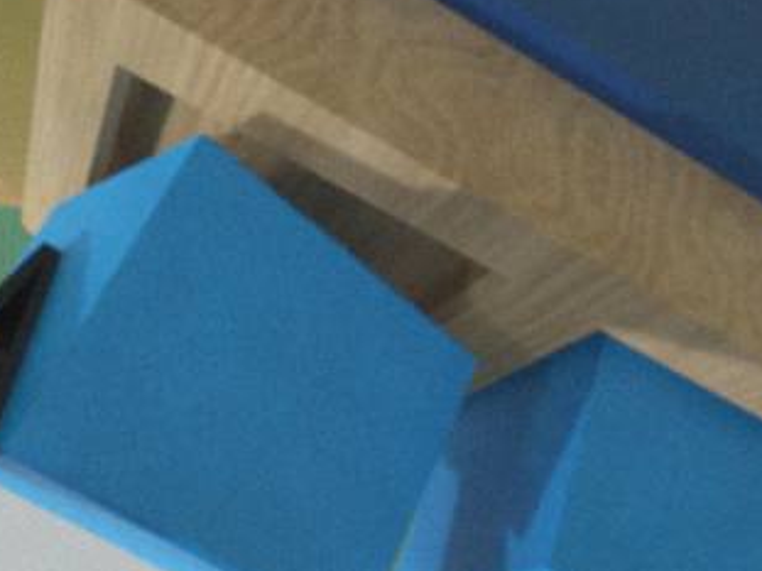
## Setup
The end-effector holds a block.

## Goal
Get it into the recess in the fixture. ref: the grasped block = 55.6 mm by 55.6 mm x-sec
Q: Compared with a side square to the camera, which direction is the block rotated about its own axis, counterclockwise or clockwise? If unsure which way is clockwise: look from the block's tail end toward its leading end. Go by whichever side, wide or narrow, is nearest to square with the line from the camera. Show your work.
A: Across its leading end, its midline runs from (125, 173) to (370, 358)
Square to the camera, that would run from (111, 194) to (398, 349)
So it's rolled about 23° clockwise
So: clockwise
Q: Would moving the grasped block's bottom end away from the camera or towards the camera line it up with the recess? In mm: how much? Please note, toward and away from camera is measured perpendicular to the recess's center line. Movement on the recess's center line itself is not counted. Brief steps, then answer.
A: Leading end at (258, 273), recess at (263, 258)
Gap along the axis ≈ 4.3 mm
Pushed straight in, it lands at (268, 253)
Its miss has a component of 6.9 px towards the camera
Scale that way ≈ 2.64 px/mm
Offset = 6.9 / 2.64 = 2.6 mm
So: away, 2.6 mm
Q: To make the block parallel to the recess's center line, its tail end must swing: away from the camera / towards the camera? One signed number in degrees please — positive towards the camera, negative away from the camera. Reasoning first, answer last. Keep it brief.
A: Leading end at (258, 273)
30 mm back along its center line: (170, 434)
If it were straight, that would be at (182, 436)
The difference has a component of 3.7 px away from the camera
At about 1.68 px/mm, that's 3.7 / 1.68 = 2.2 mm
Its tail end leans asin(2.2 / 30) = 4° that way, so its leading end points towards the camera
So: 4
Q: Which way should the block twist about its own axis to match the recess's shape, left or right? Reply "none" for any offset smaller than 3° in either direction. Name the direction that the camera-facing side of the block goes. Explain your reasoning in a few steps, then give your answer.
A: Across its leading end, its midline runs from (125, 173) to (370, 358)
Matched to the recess, that would run from (111, 189) to (394, 352)
So it's rolled about 19° right
So: left
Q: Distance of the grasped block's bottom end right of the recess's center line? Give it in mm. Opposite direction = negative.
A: 0.3
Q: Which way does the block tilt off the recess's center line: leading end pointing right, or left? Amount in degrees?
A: right, 3°
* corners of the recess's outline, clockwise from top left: (127, 78), (492, 278), (353, 377), (83, 243)
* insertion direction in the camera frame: [0.32, -0.83, 0.45]
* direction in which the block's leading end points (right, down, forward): [0.39, -0.83, 0.40]
